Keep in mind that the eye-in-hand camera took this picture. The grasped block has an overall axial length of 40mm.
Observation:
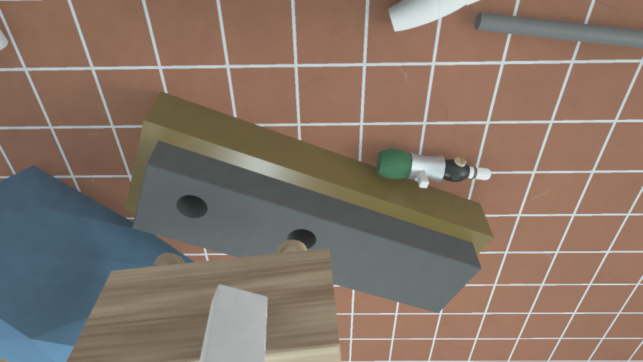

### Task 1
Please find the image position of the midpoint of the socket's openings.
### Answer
(248, 223)
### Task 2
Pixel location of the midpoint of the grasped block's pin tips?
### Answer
(231, 256)
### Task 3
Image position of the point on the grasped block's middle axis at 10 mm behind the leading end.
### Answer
(227, 281)
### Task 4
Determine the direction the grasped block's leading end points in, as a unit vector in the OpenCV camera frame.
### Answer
[-0.04, -0.52, 0.85]
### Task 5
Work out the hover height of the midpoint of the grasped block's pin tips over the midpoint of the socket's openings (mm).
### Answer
12.2
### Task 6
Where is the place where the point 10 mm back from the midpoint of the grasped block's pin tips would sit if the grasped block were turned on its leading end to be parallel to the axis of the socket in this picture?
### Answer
(225, 285)
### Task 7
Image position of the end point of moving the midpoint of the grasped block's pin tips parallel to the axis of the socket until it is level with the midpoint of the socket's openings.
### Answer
(237, 225)
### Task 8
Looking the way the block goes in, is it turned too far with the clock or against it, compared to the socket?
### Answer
Against it
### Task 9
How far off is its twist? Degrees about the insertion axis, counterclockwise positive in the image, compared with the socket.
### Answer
+28
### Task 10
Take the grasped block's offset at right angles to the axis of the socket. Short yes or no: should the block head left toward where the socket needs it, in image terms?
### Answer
No
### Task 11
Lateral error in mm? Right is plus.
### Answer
-2.9 mm
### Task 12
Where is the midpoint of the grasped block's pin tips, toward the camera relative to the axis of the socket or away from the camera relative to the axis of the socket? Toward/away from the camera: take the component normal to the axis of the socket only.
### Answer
Away
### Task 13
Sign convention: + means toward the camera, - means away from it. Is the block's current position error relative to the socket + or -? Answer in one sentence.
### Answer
The error is -.
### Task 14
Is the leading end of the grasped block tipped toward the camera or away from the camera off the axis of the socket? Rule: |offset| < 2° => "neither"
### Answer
Away
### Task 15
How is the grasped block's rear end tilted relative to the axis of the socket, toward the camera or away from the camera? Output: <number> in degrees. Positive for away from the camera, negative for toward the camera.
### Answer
-8
